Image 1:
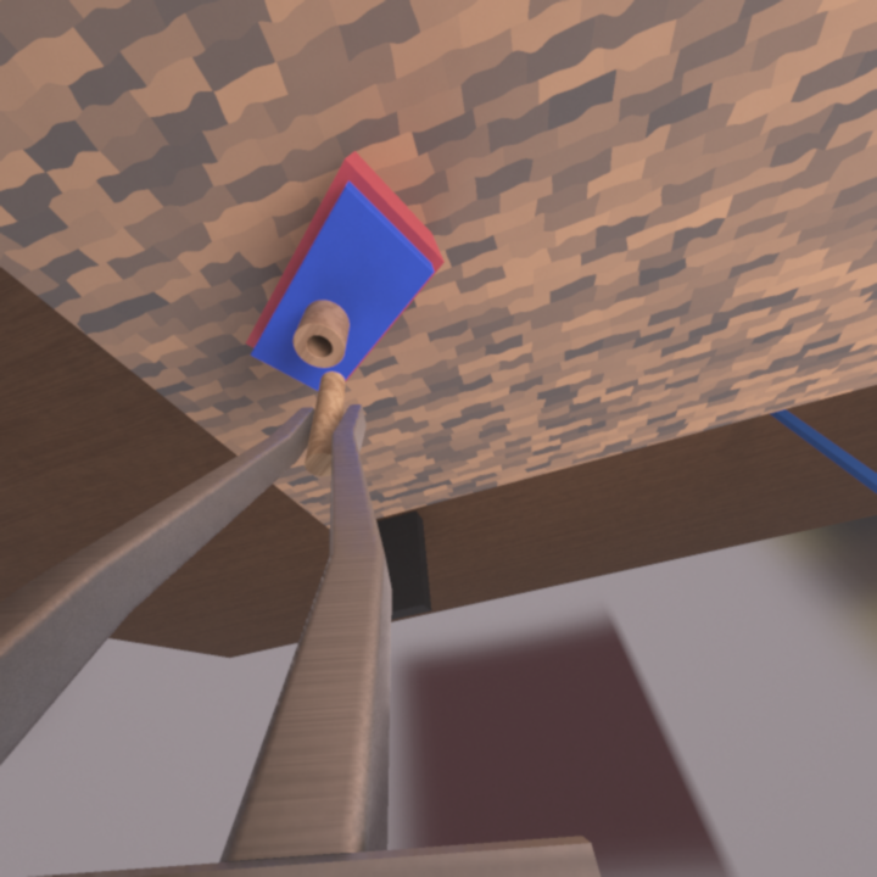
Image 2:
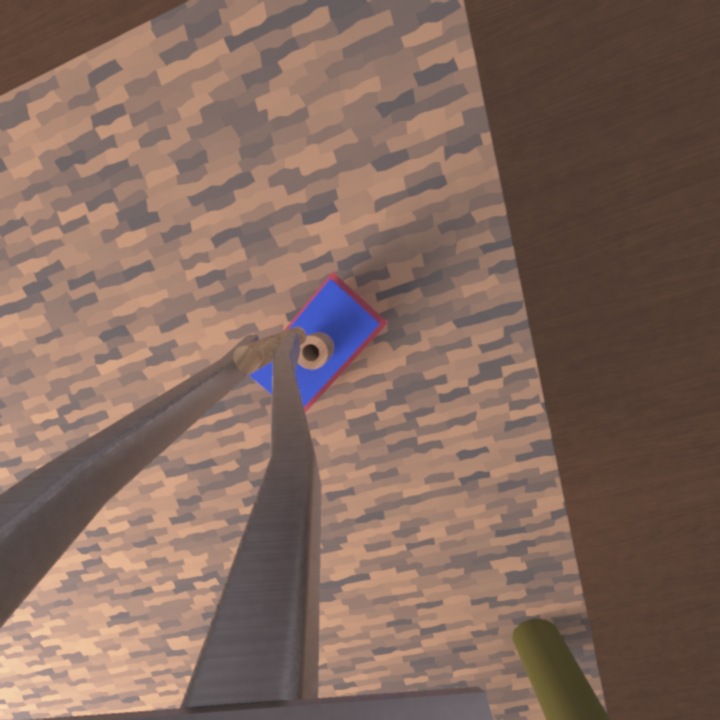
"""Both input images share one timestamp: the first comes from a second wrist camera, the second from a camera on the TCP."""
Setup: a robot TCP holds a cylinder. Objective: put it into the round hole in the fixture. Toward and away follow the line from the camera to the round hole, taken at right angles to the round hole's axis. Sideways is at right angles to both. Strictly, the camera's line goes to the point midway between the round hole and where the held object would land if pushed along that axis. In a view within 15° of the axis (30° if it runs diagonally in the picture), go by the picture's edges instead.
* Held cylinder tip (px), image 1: [333, 382]
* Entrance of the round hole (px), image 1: [319, 347]
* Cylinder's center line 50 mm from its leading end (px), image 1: [325, 443]
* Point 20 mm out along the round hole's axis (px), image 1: [313, 367]
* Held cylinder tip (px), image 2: [297, 335]
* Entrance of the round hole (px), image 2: [311, 352]
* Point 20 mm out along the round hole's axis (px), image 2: [303, 357]
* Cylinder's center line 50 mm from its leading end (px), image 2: [260, 353]
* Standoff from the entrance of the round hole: 13.0 mm
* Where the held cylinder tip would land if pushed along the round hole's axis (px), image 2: [302, 334]
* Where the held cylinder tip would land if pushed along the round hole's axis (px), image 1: [335, 368]
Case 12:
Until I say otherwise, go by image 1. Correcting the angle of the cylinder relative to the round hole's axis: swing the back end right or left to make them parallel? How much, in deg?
Left, 2°
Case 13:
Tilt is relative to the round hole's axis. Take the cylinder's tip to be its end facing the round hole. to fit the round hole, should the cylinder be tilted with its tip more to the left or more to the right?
right
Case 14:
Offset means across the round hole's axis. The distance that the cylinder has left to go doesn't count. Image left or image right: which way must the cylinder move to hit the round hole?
Image left
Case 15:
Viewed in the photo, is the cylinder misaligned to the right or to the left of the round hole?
Right
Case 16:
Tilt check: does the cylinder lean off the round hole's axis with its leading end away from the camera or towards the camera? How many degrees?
Away, 6°
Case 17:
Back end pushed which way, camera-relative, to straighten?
Away from the camera.
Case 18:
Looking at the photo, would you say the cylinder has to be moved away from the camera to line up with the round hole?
No
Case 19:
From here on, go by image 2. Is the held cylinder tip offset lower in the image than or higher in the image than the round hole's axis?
Higher
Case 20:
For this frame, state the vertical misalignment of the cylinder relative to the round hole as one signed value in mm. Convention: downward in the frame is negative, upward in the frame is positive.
+14.7 mm
